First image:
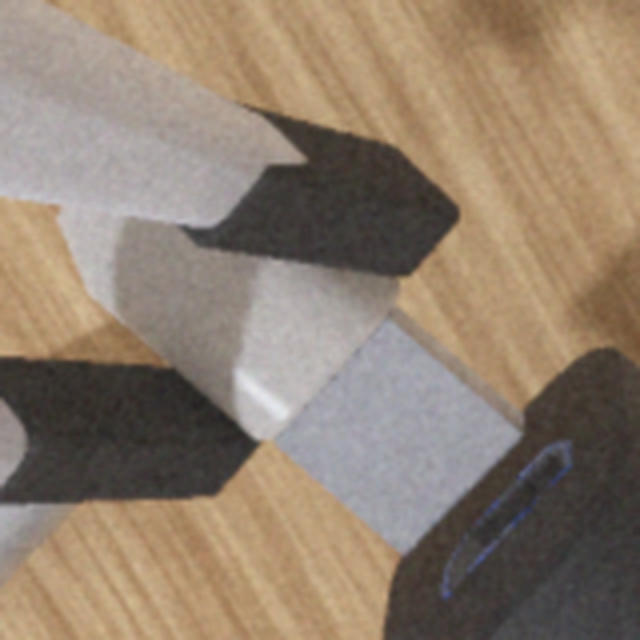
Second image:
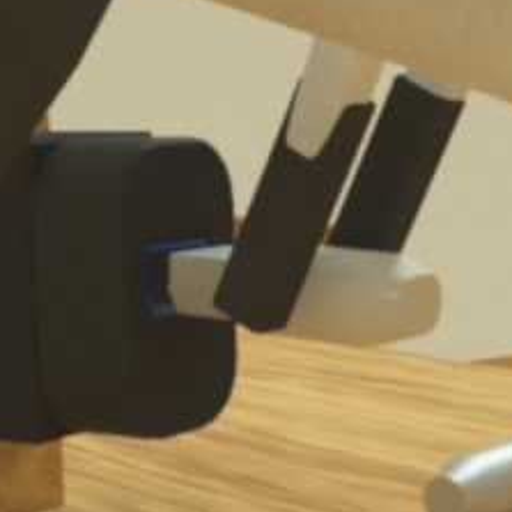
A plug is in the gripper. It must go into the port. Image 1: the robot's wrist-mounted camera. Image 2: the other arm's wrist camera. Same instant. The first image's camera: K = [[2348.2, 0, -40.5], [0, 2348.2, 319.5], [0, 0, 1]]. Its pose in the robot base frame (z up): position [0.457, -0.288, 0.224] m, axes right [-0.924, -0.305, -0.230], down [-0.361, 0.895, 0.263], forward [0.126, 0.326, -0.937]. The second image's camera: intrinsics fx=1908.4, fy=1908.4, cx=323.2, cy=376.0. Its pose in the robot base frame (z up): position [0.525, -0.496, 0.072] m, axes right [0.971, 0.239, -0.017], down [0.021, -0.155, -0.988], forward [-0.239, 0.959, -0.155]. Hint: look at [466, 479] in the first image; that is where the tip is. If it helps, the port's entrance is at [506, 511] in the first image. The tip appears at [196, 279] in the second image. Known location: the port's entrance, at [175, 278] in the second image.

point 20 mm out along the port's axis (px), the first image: [310, 354]
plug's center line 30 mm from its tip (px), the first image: [182, 233]
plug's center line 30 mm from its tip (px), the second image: [368, 299]
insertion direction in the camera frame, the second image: [-0.84, -0.07, 0.53]
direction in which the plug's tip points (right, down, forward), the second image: [-0.83, -0.12, 0.54]
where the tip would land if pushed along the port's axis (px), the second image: [175, 278]
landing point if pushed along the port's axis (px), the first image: [506, 511]

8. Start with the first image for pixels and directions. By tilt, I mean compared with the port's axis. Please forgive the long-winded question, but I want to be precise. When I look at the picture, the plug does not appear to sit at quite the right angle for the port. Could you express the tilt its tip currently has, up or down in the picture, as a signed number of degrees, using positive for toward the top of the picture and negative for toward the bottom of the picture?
-2°

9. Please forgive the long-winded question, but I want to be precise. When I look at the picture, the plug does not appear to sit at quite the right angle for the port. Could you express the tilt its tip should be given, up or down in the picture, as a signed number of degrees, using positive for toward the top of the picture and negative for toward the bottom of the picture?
+2°

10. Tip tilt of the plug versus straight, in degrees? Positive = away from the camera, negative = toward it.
-2°

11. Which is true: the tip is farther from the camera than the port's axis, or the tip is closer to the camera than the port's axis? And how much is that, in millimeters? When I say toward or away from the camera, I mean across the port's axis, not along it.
0.0 mm

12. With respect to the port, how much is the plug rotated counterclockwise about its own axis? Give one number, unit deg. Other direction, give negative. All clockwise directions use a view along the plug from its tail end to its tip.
0
